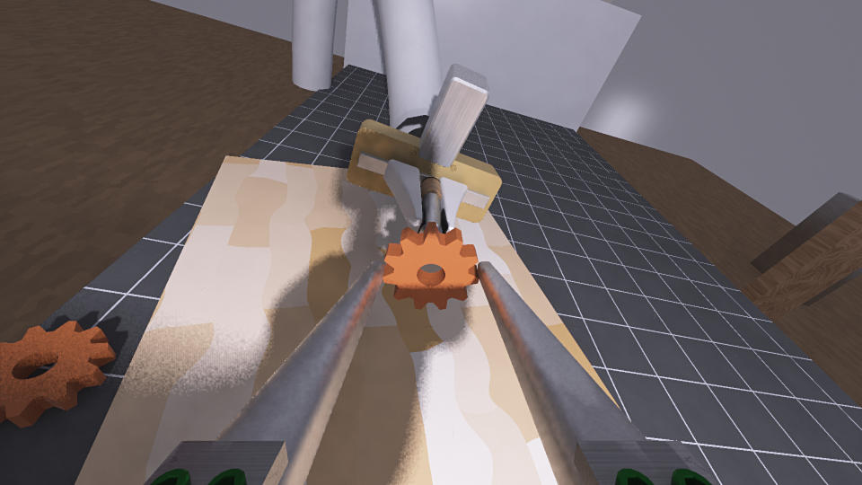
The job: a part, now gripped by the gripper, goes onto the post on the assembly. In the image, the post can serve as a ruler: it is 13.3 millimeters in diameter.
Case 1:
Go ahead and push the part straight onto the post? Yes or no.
Yes. It's lined up and straight, so push it straight on.
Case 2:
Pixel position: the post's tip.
(431, 234)
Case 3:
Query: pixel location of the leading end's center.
(431, 262)
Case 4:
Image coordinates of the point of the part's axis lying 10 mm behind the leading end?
(431, 274)
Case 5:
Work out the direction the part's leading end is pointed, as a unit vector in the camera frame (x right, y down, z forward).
[0.00, -0.54, 0.84]
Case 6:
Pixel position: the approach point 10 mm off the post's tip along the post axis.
(431, 243)
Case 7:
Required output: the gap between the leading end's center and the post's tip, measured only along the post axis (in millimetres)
27.6 mm
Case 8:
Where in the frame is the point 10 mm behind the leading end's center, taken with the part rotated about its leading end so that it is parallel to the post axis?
(431, 274)
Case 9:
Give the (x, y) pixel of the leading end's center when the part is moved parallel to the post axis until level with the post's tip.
(431, 234)
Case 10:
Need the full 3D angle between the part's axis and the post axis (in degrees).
0 degrees
